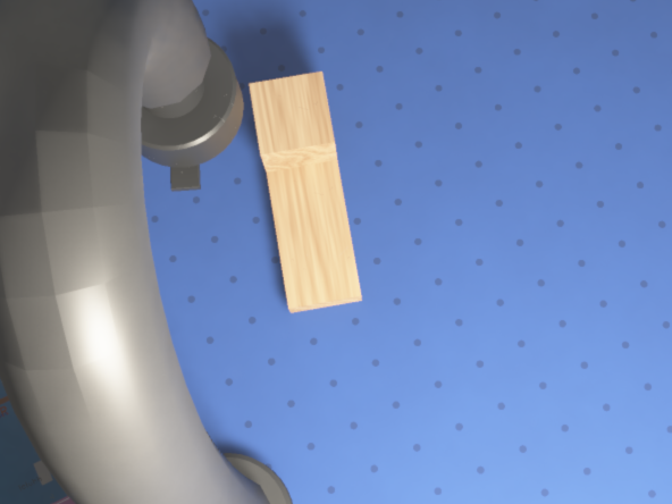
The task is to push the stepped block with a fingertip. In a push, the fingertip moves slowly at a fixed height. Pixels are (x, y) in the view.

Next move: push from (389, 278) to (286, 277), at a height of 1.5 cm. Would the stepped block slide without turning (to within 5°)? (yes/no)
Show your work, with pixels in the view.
In the view, it goes mostly left.
The center of mass is at (302, 167).
The push's line passes below the center of mass.
Pushing left, below the center of mass, turns it clockwise.
Answer: no
